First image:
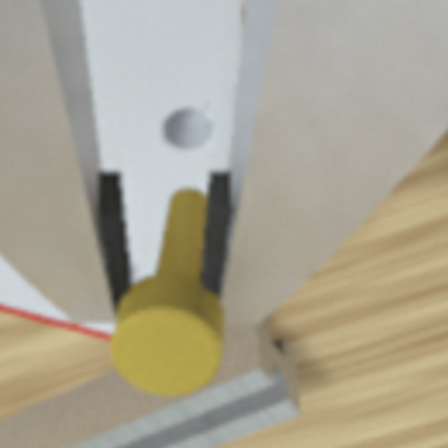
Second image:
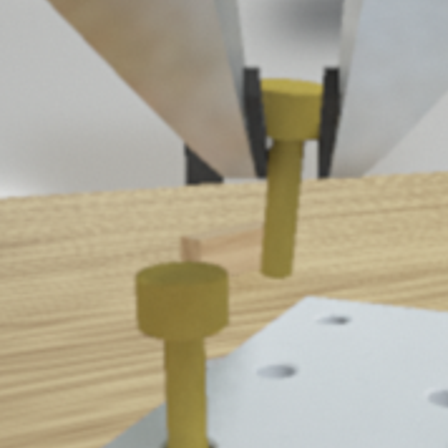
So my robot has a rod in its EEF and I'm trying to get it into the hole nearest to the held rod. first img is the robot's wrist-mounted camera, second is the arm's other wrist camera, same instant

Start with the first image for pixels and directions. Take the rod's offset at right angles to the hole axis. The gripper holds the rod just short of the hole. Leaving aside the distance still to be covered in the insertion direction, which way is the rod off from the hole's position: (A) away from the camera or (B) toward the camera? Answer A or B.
B
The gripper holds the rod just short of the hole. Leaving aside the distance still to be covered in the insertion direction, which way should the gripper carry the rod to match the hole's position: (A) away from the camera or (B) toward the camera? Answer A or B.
A
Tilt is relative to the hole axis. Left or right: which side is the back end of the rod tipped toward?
Left
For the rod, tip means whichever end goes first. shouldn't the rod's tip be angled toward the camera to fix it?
yes
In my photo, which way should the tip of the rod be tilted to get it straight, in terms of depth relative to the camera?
Toward the camera
